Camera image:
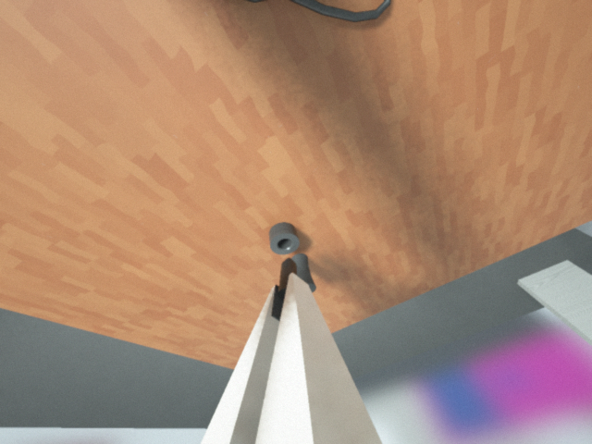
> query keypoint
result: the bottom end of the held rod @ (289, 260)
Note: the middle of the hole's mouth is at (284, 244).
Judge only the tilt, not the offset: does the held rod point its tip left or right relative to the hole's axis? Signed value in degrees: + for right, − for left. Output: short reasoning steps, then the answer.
Tip at (289, 260)
20 mm back along its center line: (288, 274)
If it were straight, that would be at (292, 277)
The difference has a component of 3.4 px left
At about 1.16 px/mm, that's 3.4 / 1.16 = 2.9 mm
Its tail end leans asin(2.9 / 20) = 8° that way, so its tip points right
Answer: 8

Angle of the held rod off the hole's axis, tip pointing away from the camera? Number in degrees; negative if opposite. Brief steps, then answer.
Tip at (289, 260)
20 mm back along its center line: (288, 274)
If it were straight, that would be at (292, 277)
The difference has a component of 3.0 px towards the camera
At about 0.71 px/mm, that's 3.0 / 0.71 = 4.2 mm
Its tail end leans asin(4.2 / 20) = 12° that way, so its tip points away from the camera
Answer: 12
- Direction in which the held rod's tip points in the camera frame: [0.00, -0.46, 0.89]
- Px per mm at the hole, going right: 1.0
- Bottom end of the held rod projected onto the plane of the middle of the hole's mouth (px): (286, 244)
